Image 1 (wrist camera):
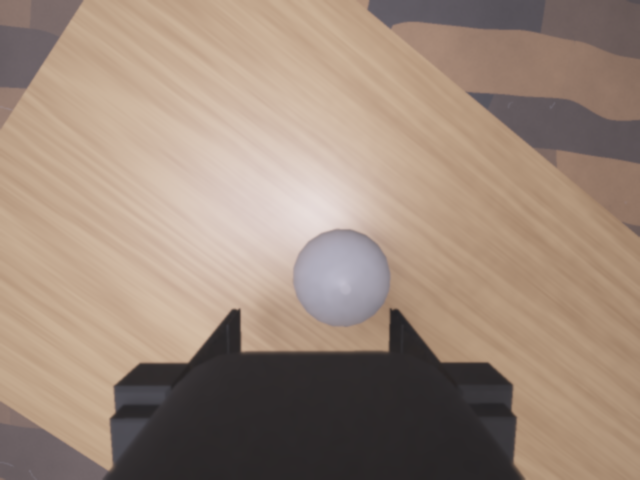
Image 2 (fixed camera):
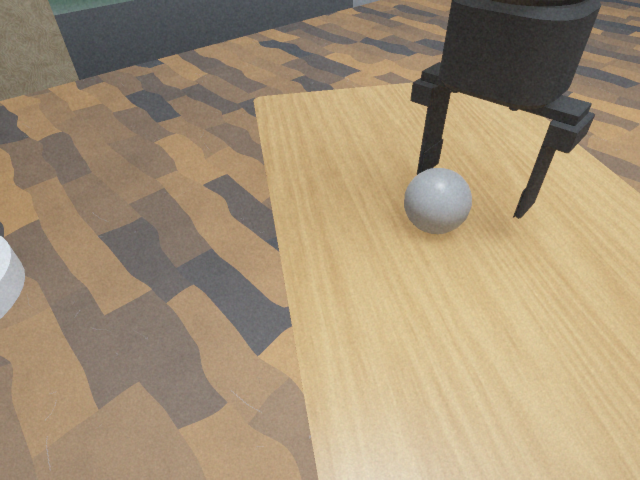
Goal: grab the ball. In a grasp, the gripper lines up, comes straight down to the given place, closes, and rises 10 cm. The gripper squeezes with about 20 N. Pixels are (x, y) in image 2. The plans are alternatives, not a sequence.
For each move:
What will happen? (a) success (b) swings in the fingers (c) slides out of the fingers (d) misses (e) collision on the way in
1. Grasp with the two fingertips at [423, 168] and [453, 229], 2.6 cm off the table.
a
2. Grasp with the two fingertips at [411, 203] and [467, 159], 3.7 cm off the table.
c
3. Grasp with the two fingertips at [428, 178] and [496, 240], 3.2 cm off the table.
e
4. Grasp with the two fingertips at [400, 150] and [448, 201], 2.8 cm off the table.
e
